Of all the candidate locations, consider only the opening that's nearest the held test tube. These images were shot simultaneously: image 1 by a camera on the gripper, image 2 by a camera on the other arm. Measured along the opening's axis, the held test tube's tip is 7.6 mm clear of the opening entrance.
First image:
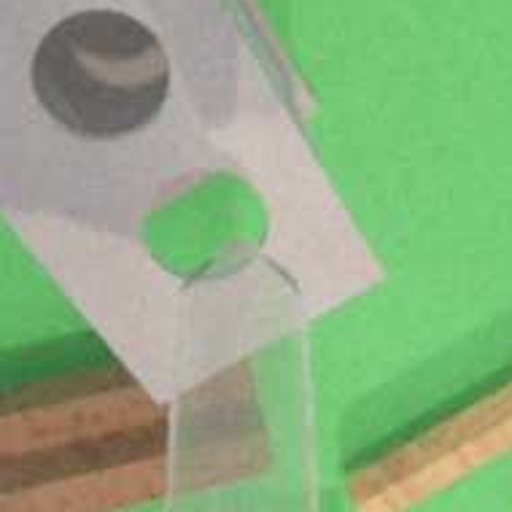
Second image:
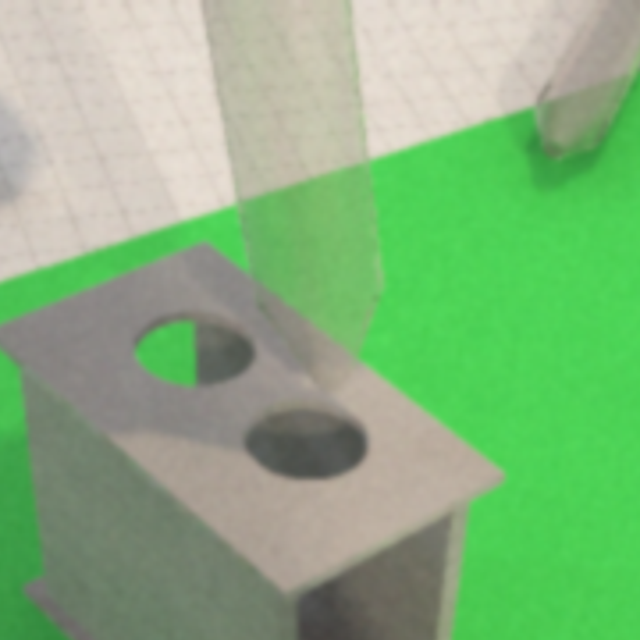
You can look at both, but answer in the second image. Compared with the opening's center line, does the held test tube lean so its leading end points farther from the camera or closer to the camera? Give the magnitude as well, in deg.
0°
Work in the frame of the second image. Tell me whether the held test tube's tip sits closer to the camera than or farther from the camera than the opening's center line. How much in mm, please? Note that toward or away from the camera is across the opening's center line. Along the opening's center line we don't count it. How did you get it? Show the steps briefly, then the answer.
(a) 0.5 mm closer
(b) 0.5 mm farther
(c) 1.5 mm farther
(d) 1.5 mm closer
The second image: leading end at [332, 383], opening at [306, 439]
The first image: leading end at [240, 250], opening at [205, 226]
Let g be the gap along the axis, d the offset away from the second image's camera, and s the offset to the right in the second image
s ≈ 2.9 mm
In the second image it looks 6.9 mm out along the axis: 0.78 g + 0.63 d - 0.01 s = 6.9
In the first image it looks 3.8 mm out along the axis: 0.52 g - 0.78 d + 0.35 s = 3.8
Solving: g = 7.6 mm, d = 1.5 mm
Answer: c
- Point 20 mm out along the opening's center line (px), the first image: [231, 316]
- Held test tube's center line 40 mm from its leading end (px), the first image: [241, 449]
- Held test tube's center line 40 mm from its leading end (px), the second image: [286, 74]
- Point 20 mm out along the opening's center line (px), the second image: [311, 303]
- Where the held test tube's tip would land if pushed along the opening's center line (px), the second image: [330, 432]
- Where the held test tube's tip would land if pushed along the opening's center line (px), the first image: [230, 218]
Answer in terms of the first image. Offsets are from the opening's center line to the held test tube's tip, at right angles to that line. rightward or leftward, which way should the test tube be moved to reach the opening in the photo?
leftward
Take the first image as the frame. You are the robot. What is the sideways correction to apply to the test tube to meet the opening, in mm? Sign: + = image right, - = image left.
-3.3 mm
